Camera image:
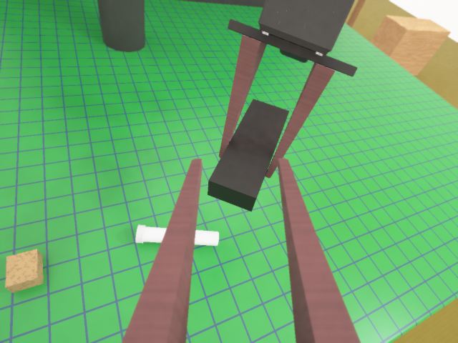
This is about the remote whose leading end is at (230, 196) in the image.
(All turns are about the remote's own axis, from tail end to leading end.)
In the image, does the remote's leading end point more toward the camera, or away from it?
toward

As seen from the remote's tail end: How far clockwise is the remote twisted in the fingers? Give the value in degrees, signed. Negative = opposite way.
4
